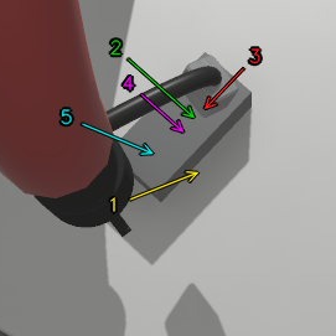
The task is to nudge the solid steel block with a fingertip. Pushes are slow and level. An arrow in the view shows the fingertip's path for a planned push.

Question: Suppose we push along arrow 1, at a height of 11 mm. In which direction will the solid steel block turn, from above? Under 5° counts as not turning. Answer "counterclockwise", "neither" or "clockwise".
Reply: counterclockwise
